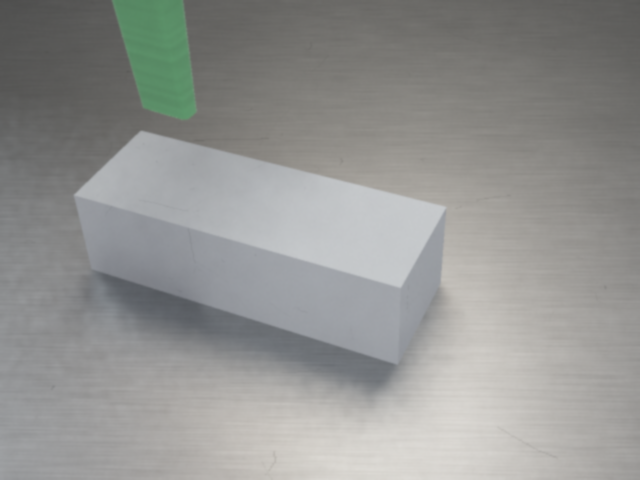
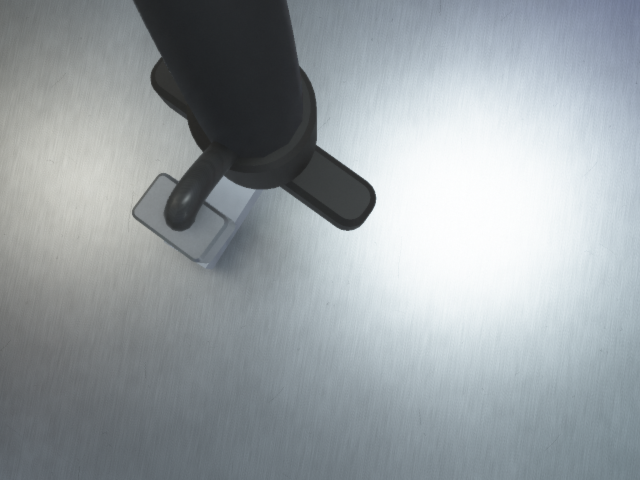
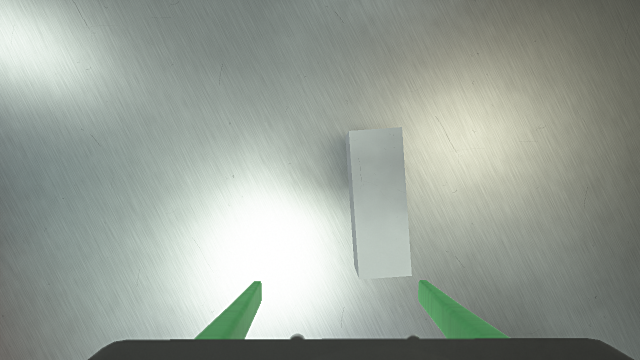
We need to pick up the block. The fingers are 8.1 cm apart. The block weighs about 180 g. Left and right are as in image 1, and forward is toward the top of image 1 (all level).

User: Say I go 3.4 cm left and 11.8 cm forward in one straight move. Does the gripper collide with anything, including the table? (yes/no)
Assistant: no
